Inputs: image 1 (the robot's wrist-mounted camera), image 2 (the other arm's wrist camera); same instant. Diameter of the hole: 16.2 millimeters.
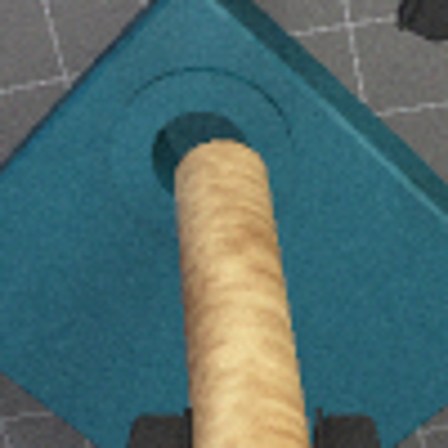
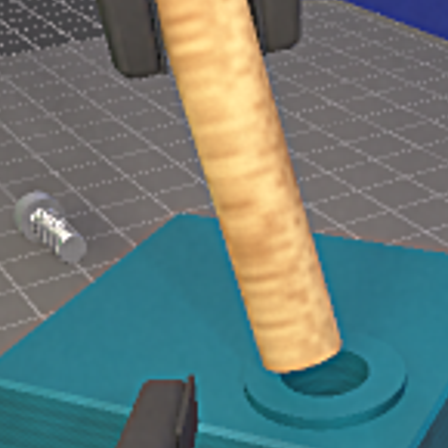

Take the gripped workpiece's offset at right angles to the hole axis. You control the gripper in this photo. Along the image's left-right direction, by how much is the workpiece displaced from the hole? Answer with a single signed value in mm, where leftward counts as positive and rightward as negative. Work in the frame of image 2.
+4 mm

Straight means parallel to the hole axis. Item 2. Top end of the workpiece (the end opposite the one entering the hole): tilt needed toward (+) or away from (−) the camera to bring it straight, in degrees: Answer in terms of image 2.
11°

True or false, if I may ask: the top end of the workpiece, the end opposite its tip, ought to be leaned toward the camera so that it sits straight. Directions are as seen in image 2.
True

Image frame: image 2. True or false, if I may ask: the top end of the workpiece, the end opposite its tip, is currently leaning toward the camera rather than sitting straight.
False

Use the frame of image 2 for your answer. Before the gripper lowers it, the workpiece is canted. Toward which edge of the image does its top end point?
Left

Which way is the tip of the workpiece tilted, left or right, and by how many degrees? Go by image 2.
Right, 12 degrees
